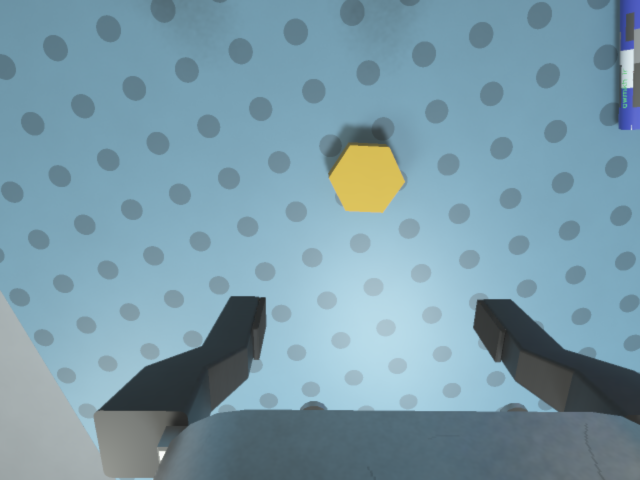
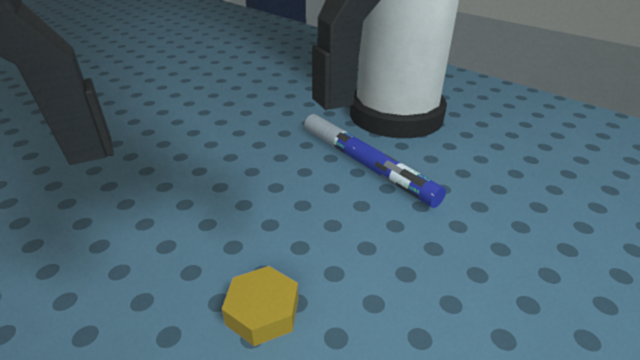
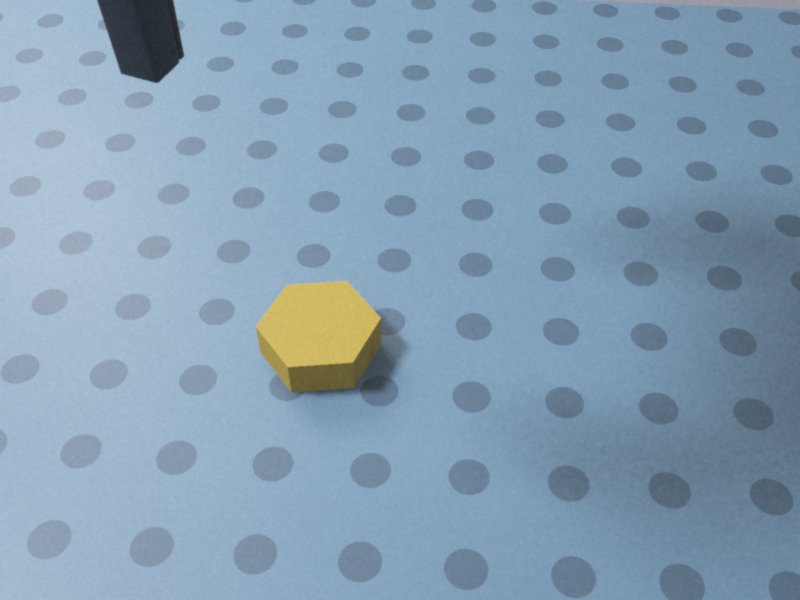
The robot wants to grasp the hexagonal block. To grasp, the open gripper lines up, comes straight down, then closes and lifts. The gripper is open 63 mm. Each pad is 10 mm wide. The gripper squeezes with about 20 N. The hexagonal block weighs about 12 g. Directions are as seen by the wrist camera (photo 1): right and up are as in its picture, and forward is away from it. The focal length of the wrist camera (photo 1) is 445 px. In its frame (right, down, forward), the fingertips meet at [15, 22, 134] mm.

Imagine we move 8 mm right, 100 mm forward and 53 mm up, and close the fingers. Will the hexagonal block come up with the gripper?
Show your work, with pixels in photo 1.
Open fingertips: [305, 179] and [424, 181]
Their height above the table: 8 mm
Way in: clear.
The fingers overlap it by 5 mm from their tips.
Width at the pads: 39 mm
Once gripped, the pads press on it head-on.
Weight: about 12 g
Center of mass: [365, 177], 1 mm horizontally from the middle of where it's gripped
The pads can hold that.
Answer: Yes
